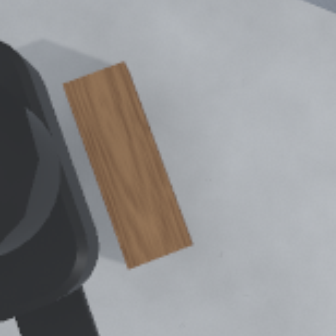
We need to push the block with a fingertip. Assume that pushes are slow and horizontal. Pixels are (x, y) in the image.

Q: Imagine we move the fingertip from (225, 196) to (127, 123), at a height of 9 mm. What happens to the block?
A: It slides, and turns counterclockwise by about 15° (seen from above).
